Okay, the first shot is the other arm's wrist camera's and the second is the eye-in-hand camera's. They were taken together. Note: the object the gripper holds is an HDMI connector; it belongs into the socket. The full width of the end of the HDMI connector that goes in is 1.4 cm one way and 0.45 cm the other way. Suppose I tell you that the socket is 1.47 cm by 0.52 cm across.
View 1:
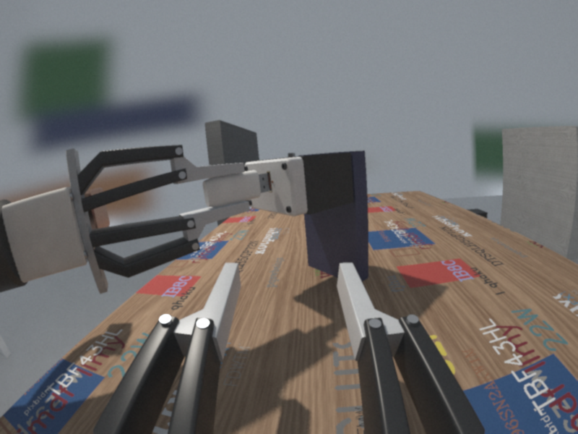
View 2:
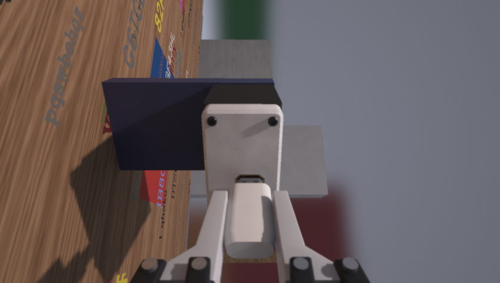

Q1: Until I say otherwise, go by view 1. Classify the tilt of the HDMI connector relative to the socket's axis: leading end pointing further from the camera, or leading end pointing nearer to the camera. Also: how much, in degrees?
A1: Nearer, 0.3 deg

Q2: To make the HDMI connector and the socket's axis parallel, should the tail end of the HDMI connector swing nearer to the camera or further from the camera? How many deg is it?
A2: Nearer, 0.3 deg

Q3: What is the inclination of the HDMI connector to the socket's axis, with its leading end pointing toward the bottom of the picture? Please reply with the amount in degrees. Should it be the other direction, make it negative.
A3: -0.7
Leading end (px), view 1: [266, 182]
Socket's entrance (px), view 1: [268, 181]
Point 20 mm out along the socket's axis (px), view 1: [245, 185]
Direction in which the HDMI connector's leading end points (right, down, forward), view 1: [0.80, -0.23, 0.56]
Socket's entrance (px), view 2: [250, 179]
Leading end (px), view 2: [250, 181]
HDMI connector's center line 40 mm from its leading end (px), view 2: [250, 232]
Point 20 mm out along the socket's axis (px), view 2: [250, 201]
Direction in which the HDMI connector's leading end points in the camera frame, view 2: [0.00, -0.39, 0.92]
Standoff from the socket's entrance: 1.6 mm
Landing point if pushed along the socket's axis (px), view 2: [249, 179]
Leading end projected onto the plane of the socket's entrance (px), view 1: [268, 181]
